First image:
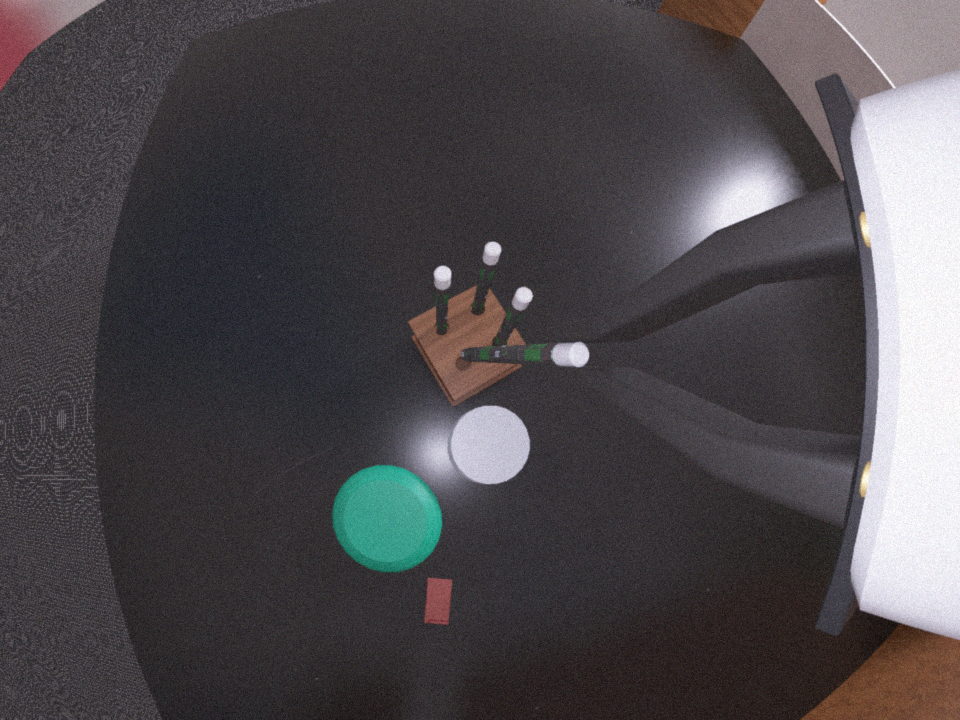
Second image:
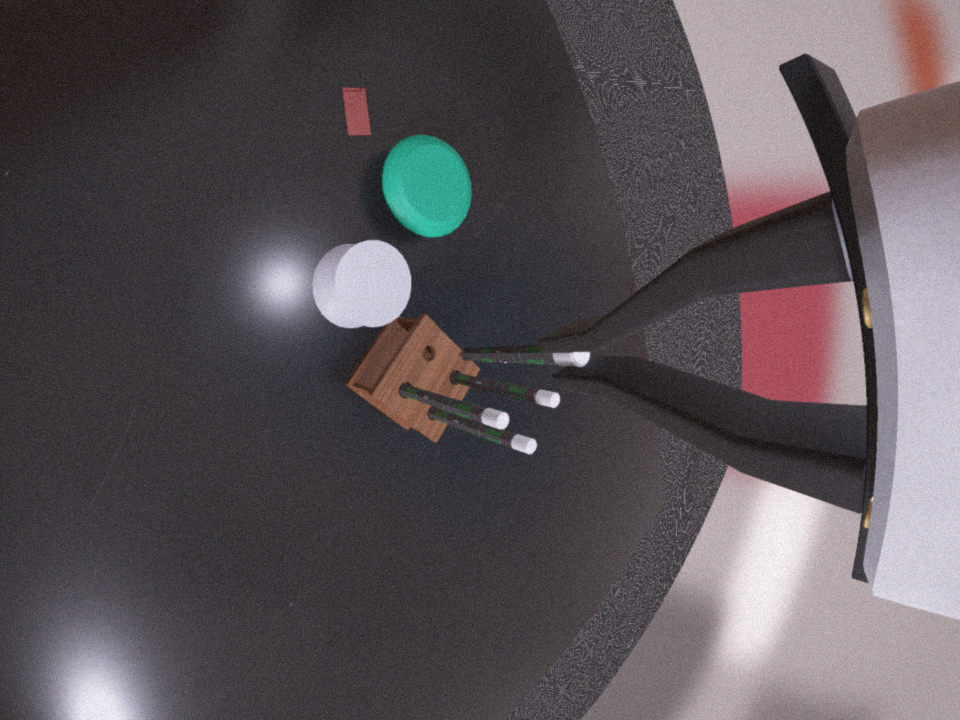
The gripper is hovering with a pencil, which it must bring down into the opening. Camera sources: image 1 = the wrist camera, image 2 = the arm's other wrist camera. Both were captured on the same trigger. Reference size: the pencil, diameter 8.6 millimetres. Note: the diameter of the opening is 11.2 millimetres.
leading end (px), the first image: (458, 354)
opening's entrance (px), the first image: (463, 363)
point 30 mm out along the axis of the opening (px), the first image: (465, 352)
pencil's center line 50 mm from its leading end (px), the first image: (489, 354)
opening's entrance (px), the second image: (429, 353)
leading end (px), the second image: (459, 354)
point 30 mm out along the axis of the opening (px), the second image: (456, 358)
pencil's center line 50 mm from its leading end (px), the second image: (490, 354)
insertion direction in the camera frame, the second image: [-0.68, -0.10, 0.72]
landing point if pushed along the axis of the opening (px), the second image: (433, 350)
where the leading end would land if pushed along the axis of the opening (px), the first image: (456, 364)

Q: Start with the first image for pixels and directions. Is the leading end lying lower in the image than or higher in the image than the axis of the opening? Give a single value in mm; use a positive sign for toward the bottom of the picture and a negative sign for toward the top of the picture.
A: 0.5

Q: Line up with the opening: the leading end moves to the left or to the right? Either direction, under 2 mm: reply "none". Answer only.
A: right

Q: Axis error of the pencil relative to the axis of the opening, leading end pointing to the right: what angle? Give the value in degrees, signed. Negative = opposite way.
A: -17

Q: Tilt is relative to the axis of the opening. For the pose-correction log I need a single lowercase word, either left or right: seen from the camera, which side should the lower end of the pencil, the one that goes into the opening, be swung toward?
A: right

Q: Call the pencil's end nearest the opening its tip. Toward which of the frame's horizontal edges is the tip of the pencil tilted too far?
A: Toward the top edge

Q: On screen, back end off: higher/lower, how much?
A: Lower, 13°

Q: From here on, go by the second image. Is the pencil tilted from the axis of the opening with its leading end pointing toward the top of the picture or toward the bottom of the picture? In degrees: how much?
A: down, 3 deg

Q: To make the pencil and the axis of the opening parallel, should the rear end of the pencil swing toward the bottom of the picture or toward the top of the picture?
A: down
